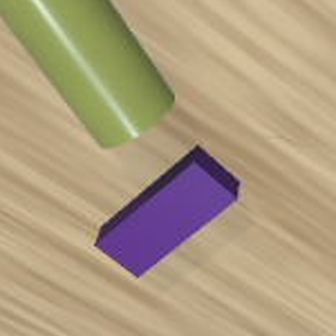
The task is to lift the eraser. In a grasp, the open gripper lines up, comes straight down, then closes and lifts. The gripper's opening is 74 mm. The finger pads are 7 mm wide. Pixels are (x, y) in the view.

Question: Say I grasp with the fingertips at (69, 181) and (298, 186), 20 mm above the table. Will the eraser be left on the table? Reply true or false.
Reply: true
